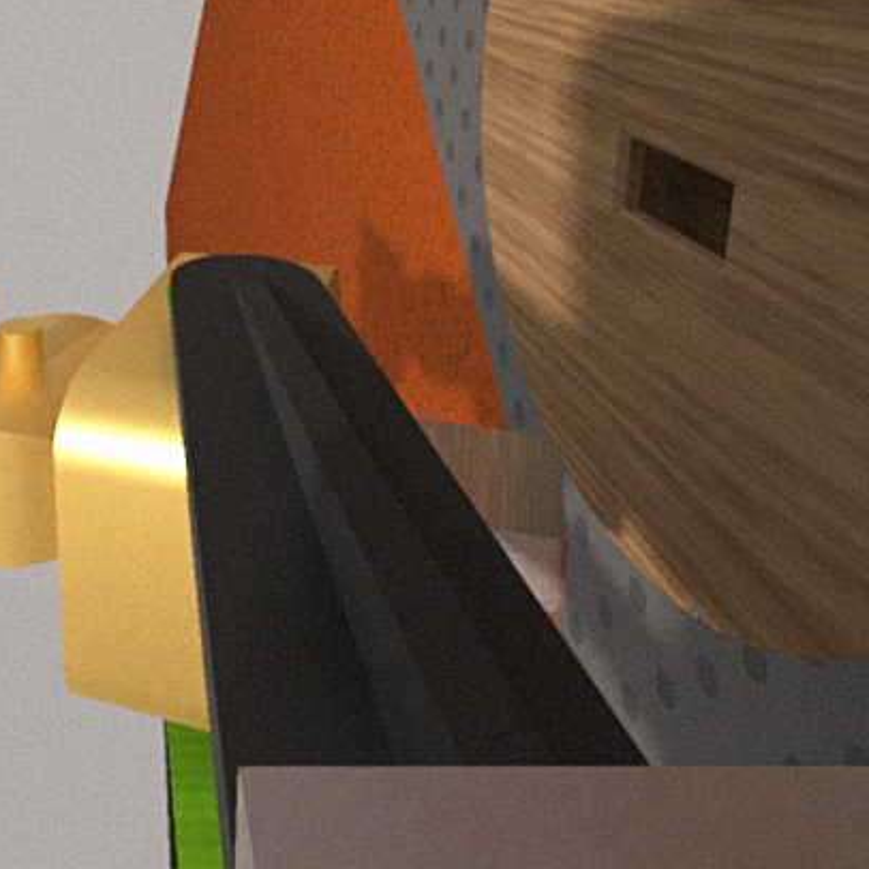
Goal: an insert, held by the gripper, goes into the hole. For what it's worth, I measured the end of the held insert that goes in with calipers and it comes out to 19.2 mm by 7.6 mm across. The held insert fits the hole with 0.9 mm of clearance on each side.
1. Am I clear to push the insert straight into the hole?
Not yet. Swing the insert's rear end 7° down in the image and 20° toward the camera, pivoting on its tip. Move the insert 33.6 mm up in the image and 3.0 mm away from the camera. Then slide it straight in.

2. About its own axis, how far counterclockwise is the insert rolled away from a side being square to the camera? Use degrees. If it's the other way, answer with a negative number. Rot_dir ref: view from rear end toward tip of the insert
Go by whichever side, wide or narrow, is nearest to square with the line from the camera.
-32

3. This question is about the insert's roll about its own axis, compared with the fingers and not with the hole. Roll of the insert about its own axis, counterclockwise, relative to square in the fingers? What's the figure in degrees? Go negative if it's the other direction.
0

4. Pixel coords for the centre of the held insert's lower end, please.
[560, 519]

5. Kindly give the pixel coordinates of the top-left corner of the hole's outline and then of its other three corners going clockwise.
[623, 136], [728, 184], [717, 271], [615, 209]

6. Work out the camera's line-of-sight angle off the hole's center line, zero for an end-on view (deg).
60°

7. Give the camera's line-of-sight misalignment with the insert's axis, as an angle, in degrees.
86°

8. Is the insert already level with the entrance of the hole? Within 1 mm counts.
No

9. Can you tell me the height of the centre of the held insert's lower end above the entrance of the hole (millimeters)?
17.2 mm

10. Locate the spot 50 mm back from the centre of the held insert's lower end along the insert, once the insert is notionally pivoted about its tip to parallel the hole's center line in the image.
[72, 519]

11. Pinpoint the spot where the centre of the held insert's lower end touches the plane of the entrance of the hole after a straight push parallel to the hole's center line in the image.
[728, 519]

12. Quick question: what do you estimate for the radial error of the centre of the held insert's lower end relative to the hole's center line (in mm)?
33.7 mm
